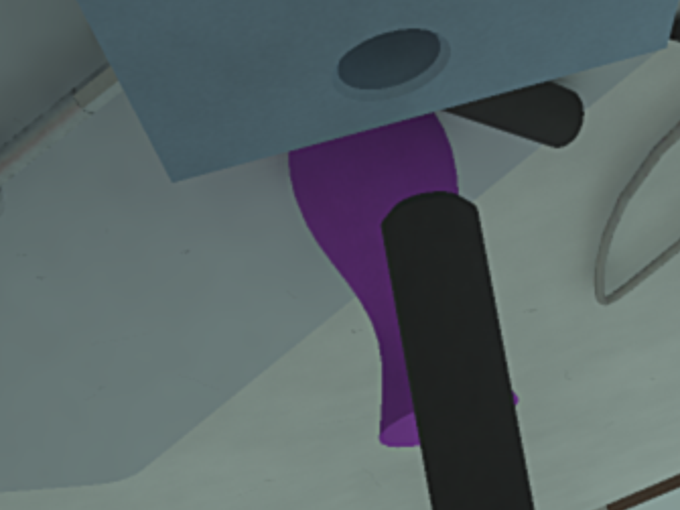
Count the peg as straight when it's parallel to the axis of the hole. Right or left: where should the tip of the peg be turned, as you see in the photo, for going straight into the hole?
left
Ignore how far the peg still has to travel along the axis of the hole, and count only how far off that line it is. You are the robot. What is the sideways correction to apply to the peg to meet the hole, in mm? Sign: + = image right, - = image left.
+0.9 mm
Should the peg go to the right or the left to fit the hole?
It should go to the right.
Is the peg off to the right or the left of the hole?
It's off to the left.
